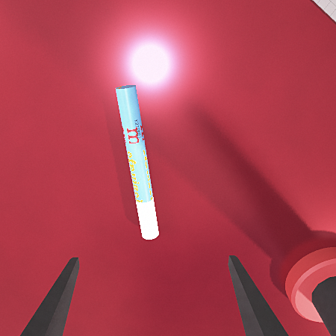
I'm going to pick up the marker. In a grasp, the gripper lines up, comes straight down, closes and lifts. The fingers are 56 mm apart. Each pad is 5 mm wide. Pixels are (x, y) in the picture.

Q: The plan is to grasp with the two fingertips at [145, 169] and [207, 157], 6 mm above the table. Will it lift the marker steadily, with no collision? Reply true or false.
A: false
